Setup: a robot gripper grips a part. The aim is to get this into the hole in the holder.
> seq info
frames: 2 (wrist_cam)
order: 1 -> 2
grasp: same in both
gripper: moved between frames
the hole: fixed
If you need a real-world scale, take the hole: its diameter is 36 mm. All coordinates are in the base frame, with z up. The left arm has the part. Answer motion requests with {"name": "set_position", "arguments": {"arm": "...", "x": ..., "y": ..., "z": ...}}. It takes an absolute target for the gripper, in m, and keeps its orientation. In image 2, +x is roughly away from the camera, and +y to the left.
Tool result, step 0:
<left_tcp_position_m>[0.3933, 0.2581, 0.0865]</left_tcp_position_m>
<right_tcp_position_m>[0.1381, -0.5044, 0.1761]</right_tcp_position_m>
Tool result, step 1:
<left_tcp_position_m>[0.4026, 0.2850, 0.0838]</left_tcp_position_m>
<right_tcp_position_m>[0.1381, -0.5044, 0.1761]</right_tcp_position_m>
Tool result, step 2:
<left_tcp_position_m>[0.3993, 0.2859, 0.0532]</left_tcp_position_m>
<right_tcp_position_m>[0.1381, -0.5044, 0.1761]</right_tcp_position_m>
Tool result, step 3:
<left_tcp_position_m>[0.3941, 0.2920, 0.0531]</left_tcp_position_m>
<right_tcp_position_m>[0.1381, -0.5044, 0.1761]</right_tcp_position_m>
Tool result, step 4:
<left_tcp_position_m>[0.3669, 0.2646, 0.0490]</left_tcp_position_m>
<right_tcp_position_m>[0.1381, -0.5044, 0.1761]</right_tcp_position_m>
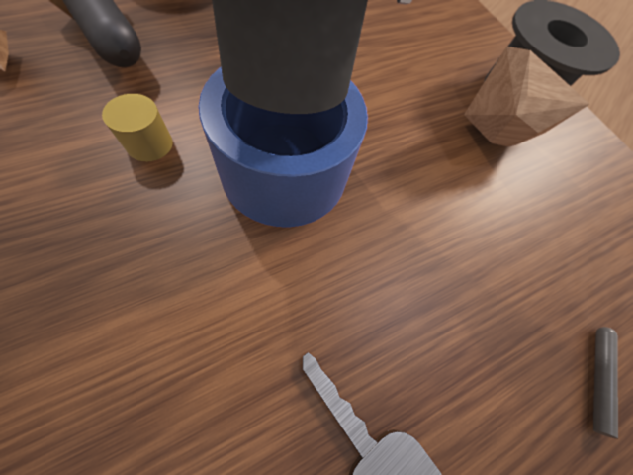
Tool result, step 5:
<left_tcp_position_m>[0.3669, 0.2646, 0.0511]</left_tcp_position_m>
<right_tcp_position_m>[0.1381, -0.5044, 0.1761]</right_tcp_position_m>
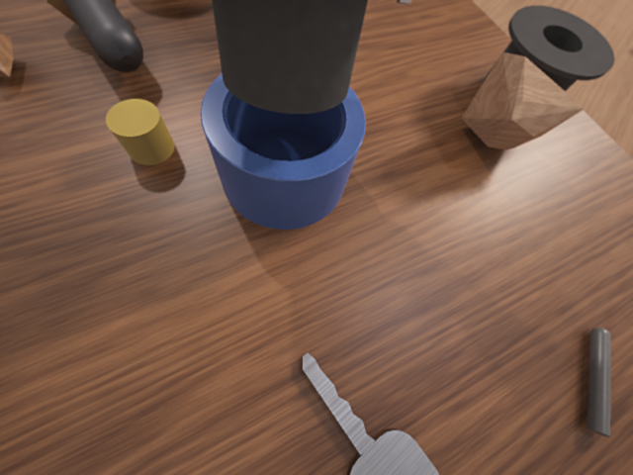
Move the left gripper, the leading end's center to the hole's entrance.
{"name": "set_position", "arguments": {"arm": "left", "x": 0.3642, "y": 0.2648, "z": 0.0425}}
